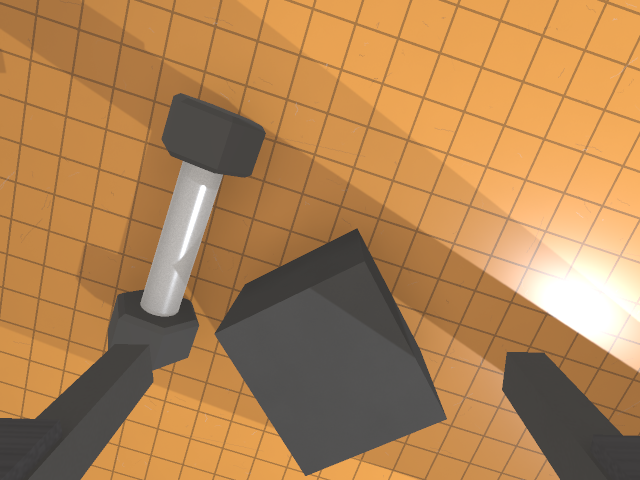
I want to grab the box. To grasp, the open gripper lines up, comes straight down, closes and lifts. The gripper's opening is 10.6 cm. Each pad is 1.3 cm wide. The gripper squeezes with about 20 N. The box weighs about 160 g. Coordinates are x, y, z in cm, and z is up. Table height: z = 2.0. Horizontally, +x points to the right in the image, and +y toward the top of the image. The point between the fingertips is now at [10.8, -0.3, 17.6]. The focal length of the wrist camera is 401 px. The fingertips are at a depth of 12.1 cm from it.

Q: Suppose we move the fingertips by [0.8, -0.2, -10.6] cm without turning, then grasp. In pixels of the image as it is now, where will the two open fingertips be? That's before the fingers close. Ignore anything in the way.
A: [250, 263] and [440, 265]

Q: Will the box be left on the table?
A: Yes.
